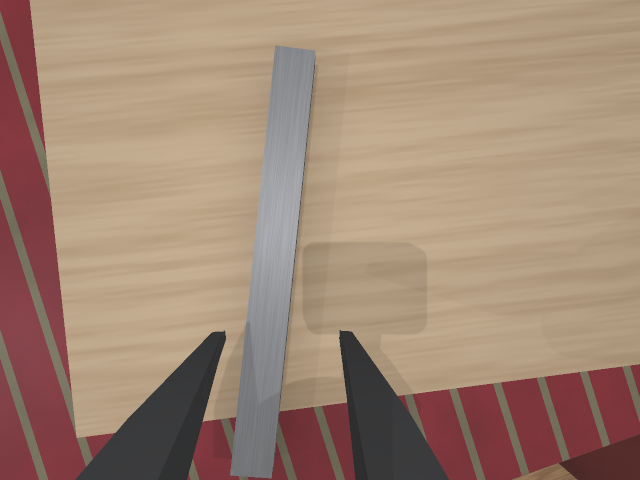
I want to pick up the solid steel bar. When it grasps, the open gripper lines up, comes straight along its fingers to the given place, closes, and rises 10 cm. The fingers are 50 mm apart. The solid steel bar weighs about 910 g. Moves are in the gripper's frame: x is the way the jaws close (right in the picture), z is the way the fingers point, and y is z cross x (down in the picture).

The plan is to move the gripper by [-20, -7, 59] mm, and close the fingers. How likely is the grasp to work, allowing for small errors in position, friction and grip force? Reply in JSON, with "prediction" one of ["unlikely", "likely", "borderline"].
{"prediction": "borderline"}
